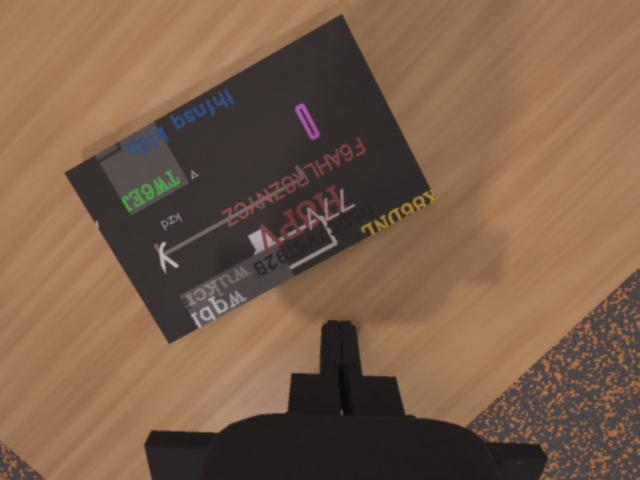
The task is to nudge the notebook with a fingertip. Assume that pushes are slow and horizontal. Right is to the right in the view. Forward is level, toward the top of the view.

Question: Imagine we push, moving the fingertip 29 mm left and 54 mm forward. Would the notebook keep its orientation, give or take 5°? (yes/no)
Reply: yes

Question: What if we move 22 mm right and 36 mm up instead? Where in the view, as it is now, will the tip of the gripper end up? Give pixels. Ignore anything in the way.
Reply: [402, 379]
